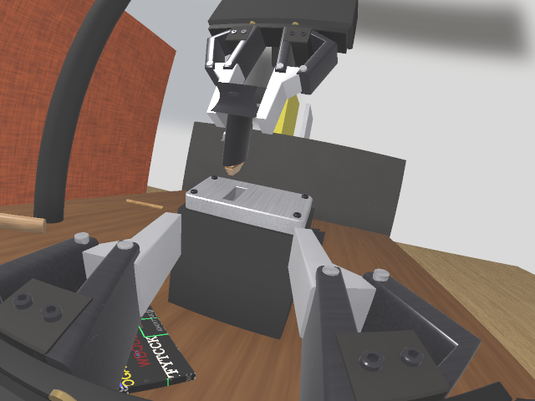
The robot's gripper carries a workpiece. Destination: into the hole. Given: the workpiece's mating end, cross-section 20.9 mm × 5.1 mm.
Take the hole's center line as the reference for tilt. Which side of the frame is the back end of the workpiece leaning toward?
Right

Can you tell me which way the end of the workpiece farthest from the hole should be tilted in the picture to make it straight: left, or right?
Left

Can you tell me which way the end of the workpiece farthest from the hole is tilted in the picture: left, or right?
Right

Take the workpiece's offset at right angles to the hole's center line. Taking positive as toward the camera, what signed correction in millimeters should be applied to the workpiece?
+3 mm

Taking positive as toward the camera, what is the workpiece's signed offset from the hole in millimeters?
-3 mm

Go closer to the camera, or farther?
Closer.

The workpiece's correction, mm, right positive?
2 mm
